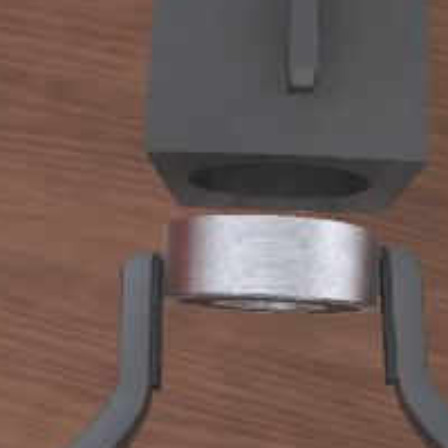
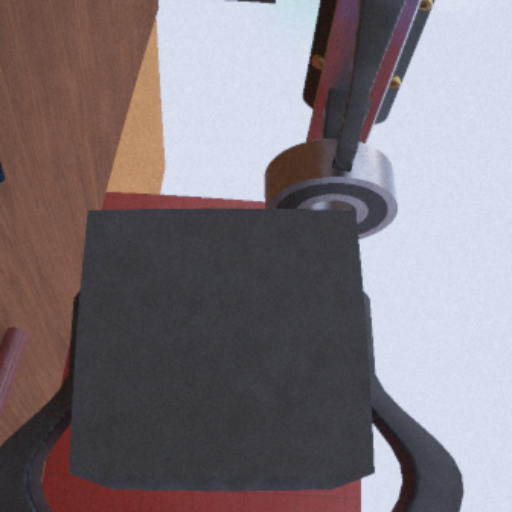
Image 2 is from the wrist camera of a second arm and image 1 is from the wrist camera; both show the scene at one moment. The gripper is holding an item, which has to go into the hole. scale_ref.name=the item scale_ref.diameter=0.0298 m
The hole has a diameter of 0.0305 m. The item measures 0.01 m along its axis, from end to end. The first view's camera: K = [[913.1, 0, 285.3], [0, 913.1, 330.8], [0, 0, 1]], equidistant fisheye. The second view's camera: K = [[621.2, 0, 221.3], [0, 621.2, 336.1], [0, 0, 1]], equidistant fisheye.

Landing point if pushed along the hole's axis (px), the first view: (275,155)
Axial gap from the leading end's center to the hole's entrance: 11.1 mm
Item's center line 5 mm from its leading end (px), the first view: (271,269)
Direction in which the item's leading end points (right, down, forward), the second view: [-0.02, 0.95, -0.32]
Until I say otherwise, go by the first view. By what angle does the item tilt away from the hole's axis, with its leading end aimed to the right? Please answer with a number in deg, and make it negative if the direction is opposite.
1
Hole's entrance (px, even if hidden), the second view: (239,256)
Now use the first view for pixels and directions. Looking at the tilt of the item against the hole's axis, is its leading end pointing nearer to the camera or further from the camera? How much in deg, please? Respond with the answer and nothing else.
1 deg further
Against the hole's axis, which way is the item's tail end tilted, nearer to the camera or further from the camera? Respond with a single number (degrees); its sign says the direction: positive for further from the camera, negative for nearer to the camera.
-1
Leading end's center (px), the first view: (272,233)
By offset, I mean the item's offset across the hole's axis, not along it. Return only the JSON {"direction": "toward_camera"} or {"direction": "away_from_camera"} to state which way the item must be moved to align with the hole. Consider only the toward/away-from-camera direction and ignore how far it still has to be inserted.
{"direction": "away_from_camera"}
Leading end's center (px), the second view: (331,213)
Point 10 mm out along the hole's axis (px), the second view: (239,215)
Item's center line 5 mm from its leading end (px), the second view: (330,194)
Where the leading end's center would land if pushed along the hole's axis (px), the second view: (335,258)
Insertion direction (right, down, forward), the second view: [0.00, 0.95, -0.30]
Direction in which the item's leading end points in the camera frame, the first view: [0.05, -1.00, 0.05]
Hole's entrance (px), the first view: (278,182)
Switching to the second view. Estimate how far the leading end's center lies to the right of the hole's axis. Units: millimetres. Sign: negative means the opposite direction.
20.4
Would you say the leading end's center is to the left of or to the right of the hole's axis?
Right
